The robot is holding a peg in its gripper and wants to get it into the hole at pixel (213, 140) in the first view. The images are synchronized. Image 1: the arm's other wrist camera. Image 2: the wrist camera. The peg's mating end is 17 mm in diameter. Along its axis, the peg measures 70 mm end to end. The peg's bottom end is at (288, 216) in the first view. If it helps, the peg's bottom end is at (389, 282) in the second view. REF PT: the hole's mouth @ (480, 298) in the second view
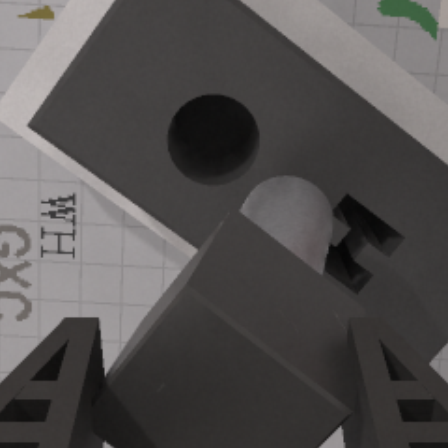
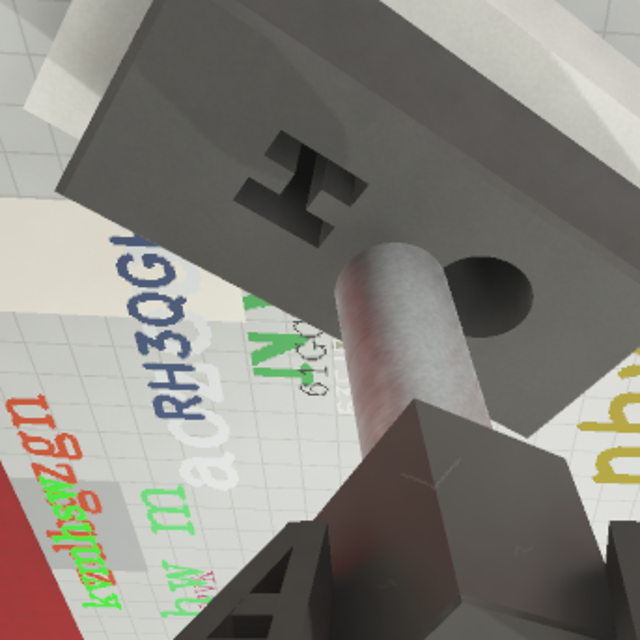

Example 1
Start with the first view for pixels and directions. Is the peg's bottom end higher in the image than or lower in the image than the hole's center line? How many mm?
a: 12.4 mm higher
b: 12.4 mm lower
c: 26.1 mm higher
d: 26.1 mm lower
b
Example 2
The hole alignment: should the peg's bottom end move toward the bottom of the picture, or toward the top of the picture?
Up
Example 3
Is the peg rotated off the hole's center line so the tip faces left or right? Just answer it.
Right
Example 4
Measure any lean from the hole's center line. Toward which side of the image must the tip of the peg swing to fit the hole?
Left
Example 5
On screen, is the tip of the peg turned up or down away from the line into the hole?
up
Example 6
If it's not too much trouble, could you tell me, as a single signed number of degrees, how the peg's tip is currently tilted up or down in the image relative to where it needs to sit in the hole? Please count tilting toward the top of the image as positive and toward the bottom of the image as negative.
+3°
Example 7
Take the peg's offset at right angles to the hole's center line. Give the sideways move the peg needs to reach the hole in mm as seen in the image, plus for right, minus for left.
-14.1 mm
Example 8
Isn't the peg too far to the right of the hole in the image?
Yes
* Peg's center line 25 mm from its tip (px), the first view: (269, 266)
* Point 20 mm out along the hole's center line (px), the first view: (212, 161)
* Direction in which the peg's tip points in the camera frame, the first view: [0.20, -0.32, 0.93]
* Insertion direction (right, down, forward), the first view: [0.00, -0.27, 0.96]
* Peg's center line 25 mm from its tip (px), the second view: (415, 390)
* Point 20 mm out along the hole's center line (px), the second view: (481, 382)
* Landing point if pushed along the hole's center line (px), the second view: (393, 239)
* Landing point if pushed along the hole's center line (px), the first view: (284, 202)
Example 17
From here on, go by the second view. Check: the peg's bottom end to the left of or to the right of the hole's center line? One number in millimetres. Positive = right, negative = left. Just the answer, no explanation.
-14.7
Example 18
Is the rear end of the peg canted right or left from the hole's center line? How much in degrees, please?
Right, 11°
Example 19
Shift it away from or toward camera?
Away
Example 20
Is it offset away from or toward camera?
Toward
